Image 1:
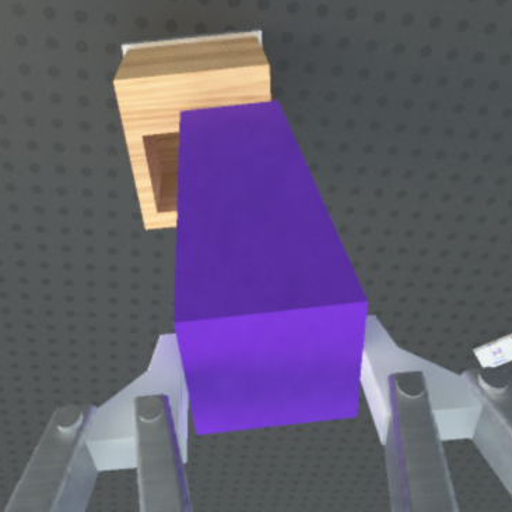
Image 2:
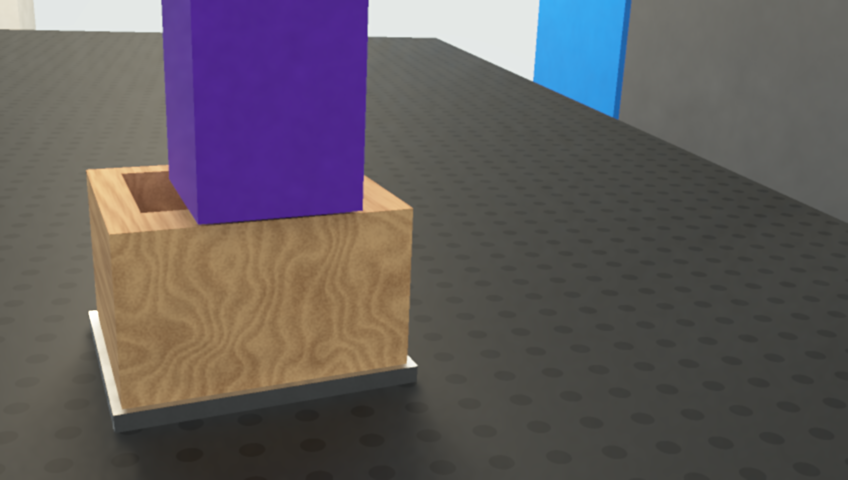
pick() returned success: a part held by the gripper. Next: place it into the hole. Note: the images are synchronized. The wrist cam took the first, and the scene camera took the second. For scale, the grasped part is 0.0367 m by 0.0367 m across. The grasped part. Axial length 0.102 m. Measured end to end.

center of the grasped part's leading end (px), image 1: (232, 149)
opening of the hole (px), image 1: (194, 171)
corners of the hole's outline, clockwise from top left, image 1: (141, 135), (236, 125), (243, 204), (156, 213)
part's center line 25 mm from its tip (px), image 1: (238, 182)
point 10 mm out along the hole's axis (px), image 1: (194, 184)
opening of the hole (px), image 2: (208, 186)
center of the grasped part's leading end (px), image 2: (262, 194)
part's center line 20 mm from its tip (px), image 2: (261, 109)
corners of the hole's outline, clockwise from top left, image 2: (121, 173), (262, 165), (302, 200), (140, 213)
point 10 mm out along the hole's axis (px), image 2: (206, 146)
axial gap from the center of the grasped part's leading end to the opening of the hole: 2 mm
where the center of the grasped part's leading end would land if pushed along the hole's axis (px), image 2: (262, 200)
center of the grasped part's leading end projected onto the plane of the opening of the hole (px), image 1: (232, 147)
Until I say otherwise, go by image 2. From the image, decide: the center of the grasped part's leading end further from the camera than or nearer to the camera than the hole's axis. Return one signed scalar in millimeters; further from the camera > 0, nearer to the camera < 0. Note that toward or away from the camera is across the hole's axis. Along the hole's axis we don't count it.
-14
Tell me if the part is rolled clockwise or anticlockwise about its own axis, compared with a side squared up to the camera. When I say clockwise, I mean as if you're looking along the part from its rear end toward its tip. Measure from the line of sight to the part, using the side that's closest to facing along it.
anticlockwise
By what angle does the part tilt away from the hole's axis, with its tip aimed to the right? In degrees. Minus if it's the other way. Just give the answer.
0
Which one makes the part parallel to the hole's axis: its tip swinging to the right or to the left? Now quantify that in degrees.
0°
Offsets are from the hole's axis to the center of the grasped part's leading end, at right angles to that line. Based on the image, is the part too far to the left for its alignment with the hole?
No
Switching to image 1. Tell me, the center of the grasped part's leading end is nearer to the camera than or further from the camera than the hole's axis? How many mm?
10 mm nearer
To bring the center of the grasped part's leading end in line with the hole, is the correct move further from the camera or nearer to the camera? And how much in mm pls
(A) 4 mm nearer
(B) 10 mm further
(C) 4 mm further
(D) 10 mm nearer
B
